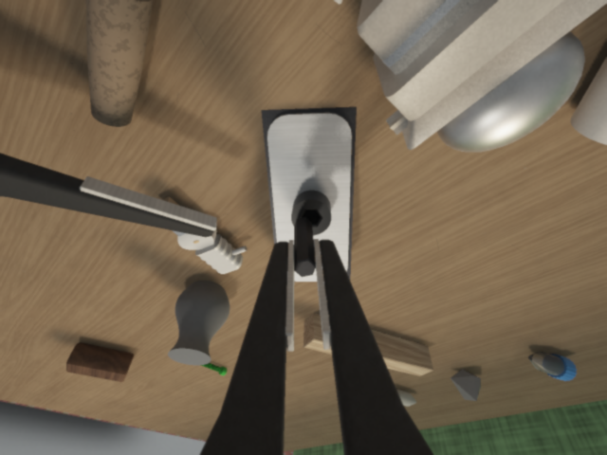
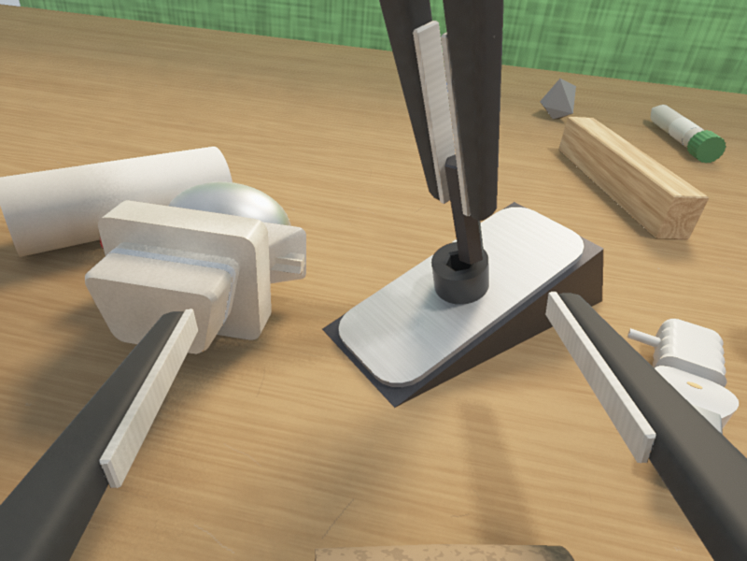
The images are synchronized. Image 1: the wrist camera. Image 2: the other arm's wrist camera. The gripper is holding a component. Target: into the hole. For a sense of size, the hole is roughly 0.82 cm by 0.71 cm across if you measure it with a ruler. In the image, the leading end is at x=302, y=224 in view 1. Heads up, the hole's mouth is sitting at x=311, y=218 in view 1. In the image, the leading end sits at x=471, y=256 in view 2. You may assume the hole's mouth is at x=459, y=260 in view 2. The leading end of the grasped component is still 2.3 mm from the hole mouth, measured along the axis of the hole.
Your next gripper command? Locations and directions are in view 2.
Tilt the component's rear end 4° right and 3° towards the camera, pivoting on its leading end. Twist it 11° clockwise, as seen from its rear end. Move the component 3.5 mm left and 1.4 mm away from the camera. Then push it straight in.
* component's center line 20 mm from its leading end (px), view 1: x=304, y=250
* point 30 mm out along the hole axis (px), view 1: x=308, y=259
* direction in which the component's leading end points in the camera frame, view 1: [-0.02, -0.46, 0.89]
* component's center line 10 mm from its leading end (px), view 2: x=468, y=229
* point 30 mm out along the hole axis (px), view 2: x=453, y=172
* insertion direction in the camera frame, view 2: [0.18, 0.70, 0.70]
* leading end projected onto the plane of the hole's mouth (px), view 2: x=472, y=262
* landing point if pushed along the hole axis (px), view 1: x=303, y=221
